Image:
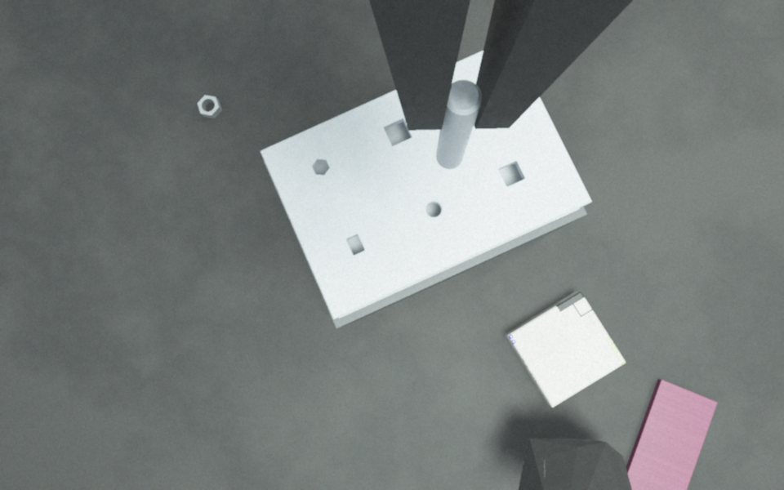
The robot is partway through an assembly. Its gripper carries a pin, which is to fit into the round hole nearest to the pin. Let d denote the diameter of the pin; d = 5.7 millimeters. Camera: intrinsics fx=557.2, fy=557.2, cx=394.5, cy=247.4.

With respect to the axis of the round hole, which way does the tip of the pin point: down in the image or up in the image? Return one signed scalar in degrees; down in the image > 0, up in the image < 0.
1
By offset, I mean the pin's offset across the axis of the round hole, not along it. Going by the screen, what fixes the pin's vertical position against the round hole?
Bring it higher
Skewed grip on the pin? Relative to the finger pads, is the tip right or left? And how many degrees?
0°
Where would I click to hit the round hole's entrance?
(433, 209)
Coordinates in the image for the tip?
(449, 156)
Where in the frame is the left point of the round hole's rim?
(425, 209)
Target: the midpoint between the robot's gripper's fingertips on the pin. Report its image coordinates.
(457, 113)
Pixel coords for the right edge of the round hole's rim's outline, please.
(441, 209)
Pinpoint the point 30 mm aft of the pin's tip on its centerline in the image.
(462, 102)
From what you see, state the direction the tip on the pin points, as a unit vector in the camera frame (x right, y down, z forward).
[0.03, 0.12, 0.99]
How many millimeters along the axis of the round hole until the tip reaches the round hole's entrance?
Unclear when looking along the axis: roughly 76 to 97 mm. A side view would settle it.
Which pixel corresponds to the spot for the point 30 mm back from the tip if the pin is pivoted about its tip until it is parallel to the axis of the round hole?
(461, 106)
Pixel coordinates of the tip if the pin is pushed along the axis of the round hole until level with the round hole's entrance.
(434, 219)
